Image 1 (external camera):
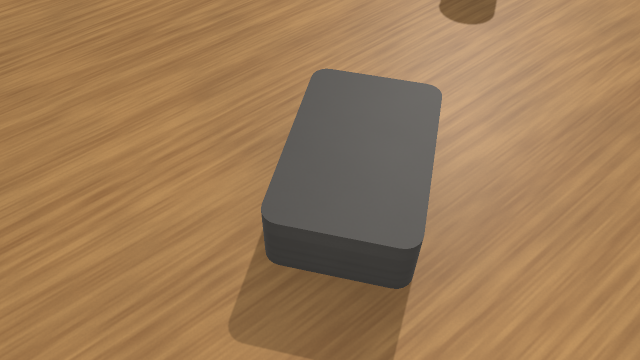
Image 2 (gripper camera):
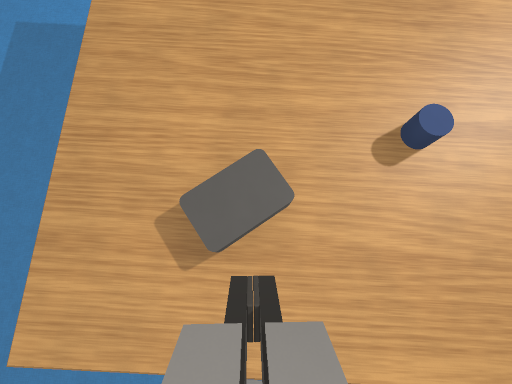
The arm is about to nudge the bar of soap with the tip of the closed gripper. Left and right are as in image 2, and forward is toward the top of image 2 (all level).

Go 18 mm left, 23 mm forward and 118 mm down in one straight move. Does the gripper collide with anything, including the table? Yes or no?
No
